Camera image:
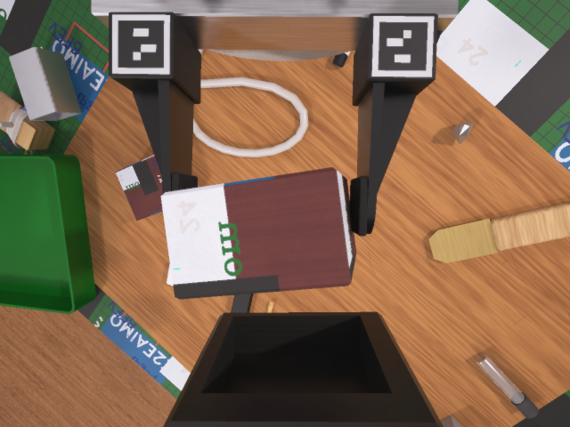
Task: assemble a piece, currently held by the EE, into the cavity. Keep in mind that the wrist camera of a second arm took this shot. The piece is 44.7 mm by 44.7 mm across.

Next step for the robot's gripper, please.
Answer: Swing the piece's rear end 6° to the right and 7° toward the viewer, pivoting on its leading end. Turn it 10° anticlockwise, as seen from its rear end. Move the piece 5 mm to the right and 4 mm away from the viewer. Then slide it straight in.
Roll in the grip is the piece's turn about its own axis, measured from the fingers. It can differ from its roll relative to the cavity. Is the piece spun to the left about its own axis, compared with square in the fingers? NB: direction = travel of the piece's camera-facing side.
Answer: yes
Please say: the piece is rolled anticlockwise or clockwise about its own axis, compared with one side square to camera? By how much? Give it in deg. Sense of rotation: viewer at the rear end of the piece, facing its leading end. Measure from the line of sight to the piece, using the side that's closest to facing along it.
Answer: clockwise, 15°
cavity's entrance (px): (296, 346)
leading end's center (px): (279, 274)
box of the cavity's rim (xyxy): [200, 315, 392, 393]
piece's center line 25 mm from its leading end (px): (268, 192)
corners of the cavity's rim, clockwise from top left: (233, 316), (359, 315), (392, 393), (200, 393)
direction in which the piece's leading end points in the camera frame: [0.13, 0.99, 0.02]
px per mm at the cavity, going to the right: 3.1
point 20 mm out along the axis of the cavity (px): (294, 286)
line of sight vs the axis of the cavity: 63°
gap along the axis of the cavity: 25 mm
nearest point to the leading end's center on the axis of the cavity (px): (294, 270)
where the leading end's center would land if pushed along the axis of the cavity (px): (281, 353)
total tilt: 9°
